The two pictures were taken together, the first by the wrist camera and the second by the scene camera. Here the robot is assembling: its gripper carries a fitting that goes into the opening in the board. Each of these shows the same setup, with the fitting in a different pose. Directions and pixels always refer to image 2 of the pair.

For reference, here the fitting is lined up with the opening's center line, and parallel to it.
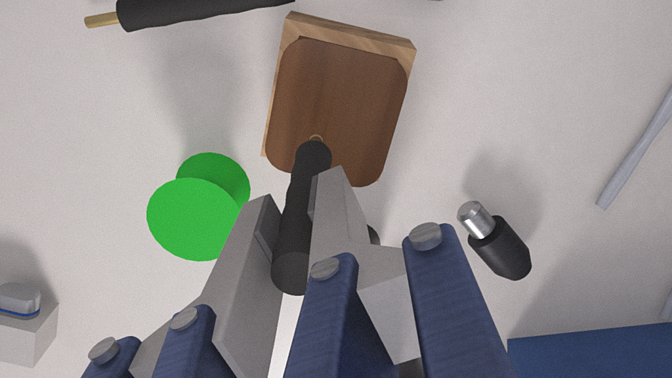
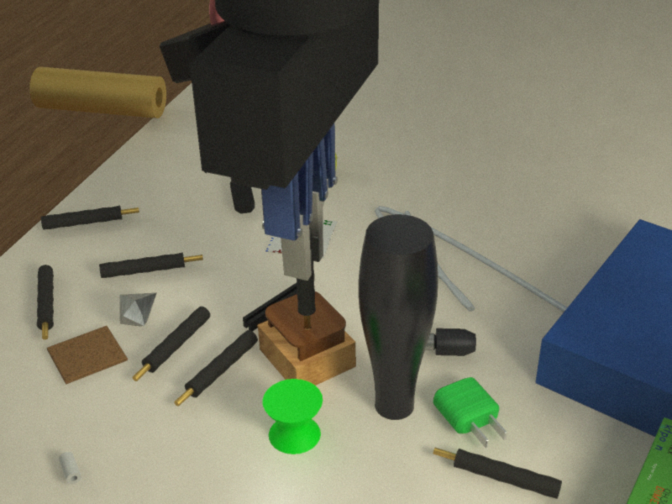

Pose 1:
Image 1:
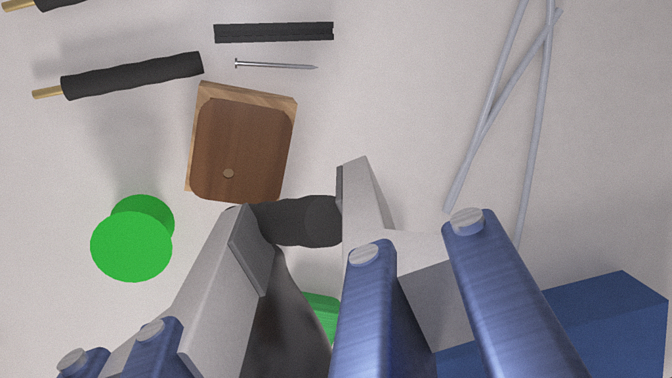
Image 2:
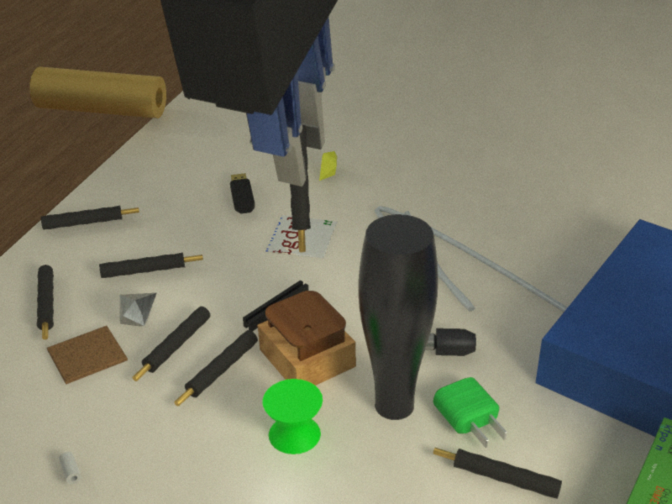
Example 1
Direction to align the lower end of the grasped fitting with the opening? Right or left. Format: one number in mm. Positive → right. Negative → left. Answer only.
1.0

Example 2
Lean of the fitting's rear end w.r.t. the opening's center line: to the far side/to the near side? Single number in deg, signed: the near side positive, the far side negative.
-28

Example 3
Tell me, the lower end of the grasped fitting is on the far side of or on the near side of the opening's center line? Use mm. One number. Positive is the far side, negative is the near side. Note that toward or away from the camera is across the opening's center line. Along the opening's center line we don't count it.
-0.2

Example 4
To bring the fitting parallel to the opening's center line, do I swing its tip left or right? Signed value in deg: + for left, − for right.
0

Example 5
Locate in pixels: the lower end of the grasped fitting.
(302, 251)

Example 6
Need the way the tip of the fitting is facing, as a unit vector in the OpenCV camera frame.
[0.04, 0.98, 0.17]

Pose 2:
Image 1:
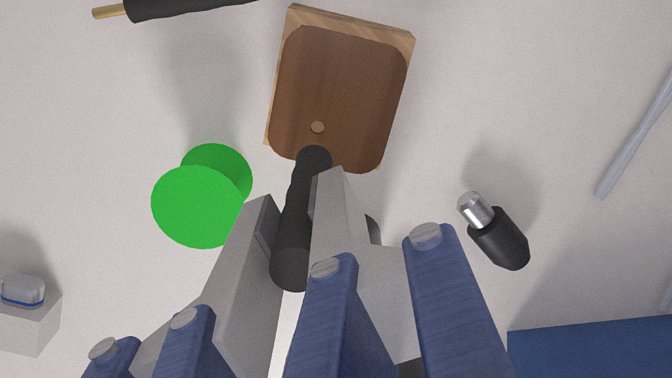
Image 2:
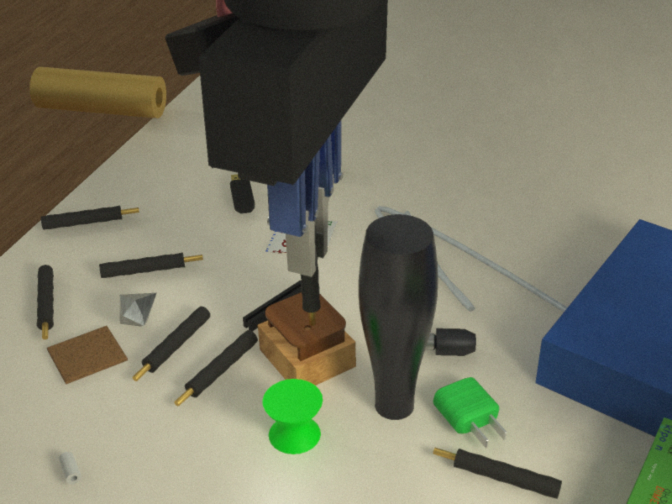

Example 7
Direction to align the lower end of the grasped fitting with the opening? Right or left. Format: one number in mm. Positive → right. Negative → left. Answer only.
-3.2

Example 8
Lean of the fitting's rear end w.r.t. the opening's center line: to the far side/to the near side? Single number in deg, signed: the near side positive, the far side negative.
-1

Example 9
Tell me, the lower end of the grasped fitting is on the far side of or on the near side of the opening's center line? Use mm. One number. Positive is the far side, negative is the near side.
-3.5

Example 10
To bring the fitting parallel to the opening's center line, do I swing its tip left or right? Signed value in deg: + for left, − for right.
1

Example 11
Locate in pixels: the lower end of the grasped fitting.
(312, 323)

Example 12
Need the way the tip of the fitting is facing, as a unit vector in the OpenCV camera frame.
[0.03, 0.80, 0.60]

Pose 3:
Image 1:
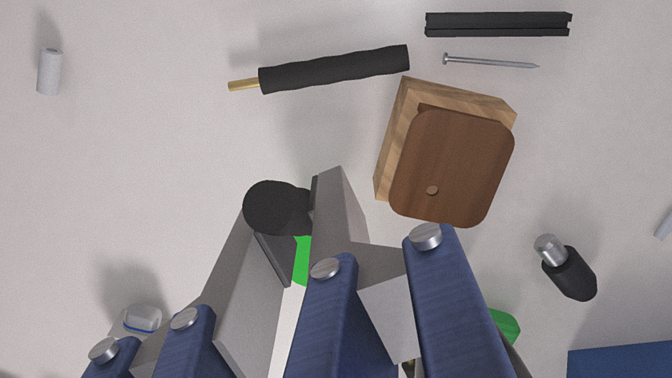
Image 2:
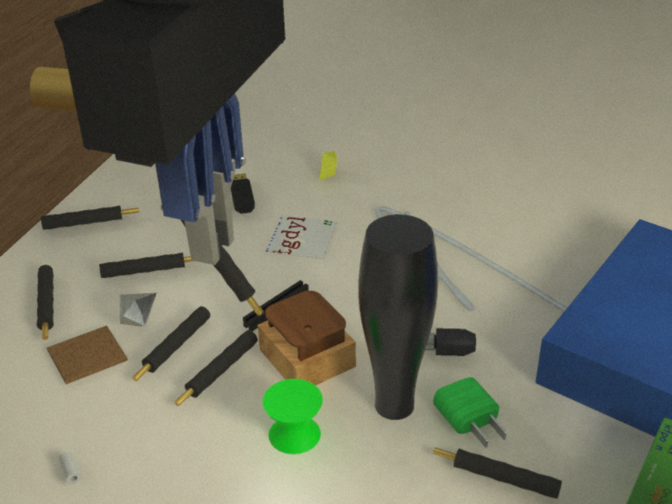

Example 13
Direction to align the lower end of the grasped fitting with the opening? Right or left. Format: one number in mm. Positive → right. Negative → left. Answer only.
27.3

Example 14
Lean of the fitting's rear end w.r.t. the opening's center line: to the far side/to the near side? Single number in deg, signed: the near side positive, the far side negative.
-16

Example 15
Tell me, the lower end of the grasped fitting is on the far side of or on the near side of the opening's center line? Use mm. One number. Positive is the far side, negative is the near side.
-18.4

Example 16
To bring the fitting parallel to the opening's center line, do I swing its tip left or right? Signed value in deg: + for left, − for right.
30

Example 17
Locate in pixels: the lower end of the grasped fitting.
(260, 313)

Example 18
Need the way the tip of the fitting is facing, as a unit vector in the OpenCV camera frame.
[0.53, 0.78, 0.34]

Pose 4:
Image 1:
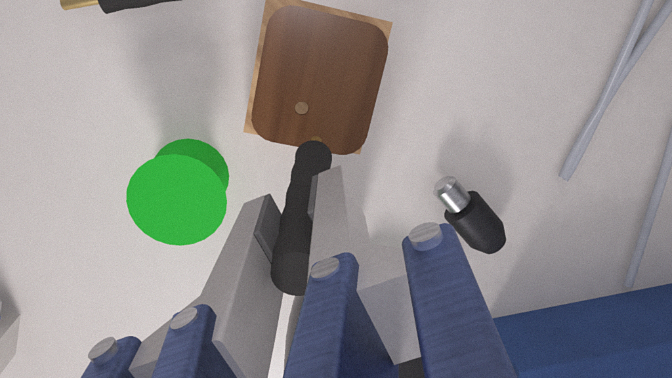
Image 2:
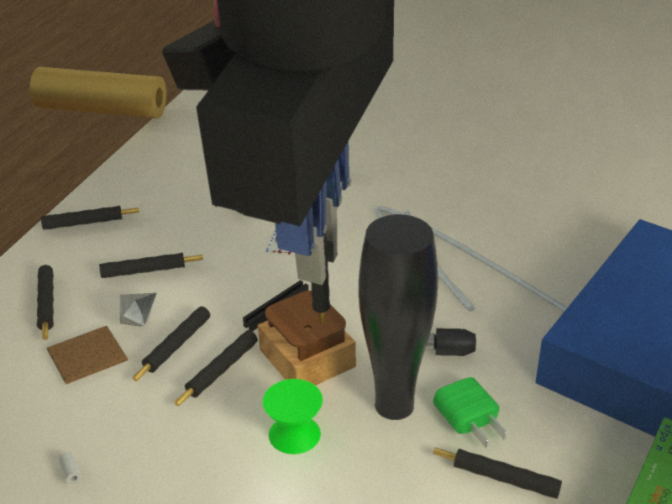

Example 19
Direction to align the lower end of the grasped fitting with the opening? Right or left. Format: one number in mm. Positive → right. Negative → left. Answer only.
-9.1

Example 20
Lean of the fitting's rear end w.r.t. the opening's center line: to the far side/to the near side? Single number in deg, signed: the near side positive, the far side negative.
9

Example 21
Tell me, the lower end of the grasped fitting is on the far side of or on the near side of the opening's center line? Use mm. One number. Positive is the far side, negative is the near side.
-4.0

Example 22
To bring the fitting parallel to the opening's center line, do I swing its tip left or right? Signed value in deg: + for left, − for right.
1

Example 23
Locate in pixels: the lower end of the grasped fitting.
(322, 320)

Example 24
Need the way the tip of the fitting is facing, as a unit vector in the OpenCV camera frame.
[0.03, 0.69, 0.72]

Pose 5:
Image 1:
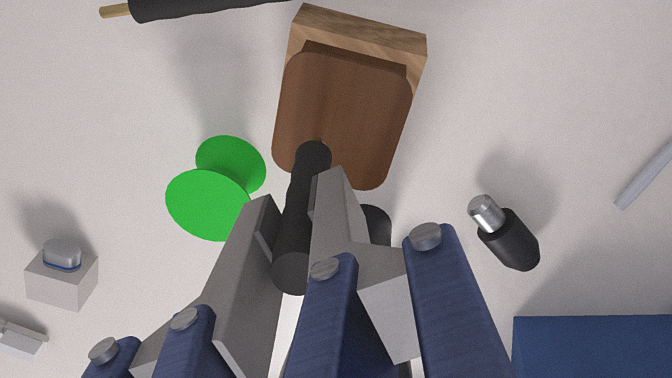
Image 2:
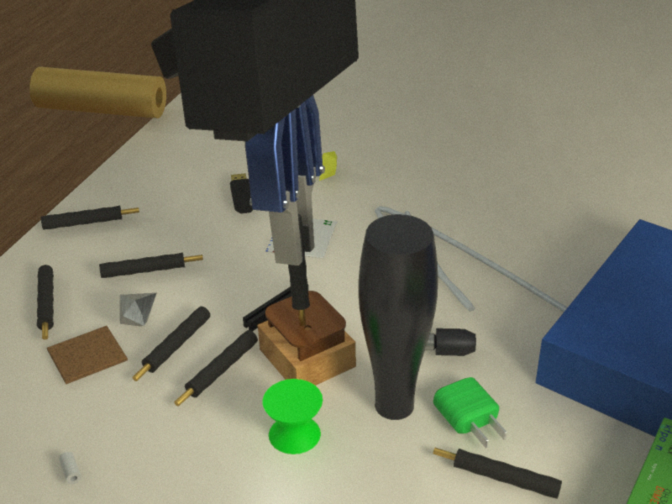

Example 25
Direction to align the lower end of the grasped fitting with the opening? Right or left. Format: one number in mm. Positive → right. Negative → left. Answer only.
2.7

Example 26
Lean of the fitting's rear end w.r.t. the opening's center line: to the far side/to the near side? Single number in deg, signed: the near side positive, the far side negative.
-12

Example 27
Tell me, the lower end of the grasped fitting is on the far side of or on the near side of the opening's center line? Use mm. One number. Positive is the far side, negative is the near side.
1.2

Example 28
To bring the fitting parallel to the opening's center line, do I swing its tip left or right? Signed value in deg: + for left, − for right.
2

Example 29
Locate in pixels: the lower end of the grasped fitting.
(302, 324)

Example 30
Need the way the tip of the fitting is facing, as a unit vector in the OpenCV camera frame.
[0.07, 0.90, 0.44]
